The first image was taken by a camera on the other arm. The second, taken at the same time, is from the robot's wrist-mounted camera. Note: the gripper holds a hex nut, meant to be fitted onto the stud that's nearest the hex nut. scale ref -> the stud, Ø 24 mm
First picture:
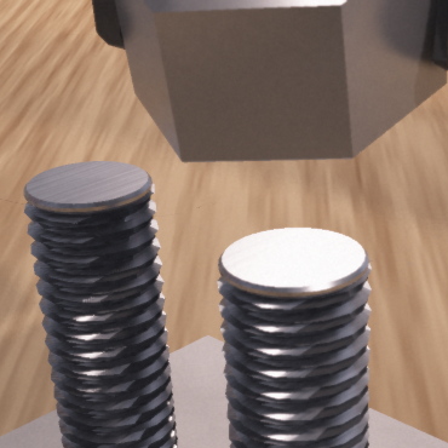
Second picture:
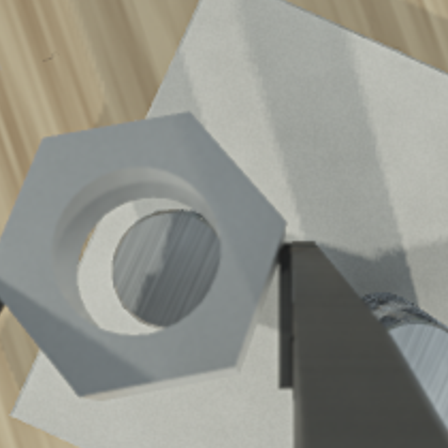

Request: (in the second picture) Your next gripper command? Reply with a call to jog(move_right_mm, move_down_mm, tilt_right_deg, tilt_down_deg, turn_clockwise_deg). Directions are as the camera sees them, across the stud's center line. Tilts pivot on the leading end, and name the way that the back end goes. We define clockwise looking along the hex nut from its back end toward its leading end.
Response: jog(0.4, 1.4, 0, 12, 0)
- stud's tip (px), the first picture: [293, 255]
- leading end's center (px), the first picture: [287, 90]
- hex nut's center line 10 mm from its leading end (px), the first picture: [279, 22]
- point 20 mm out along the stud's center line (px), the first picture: [289, 128]
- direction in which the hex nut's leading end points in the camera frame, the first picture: [0.11, 0.76, 0.65]
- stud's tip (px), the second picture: [171, 270]
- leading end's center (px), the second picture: [152, 270]
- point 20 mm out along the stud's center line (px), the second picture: [159, 276]
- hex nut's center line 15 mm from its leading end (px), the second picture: [140, 255]
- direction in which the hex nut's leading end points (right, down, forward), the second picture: [-0.01, 0.25, 0.97]
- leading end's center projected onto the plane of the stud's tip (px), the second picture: [169, 263]
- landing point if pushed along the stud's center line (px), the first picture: [292, 259]

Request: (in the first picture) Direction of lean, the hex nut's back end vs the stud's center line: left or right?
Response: left
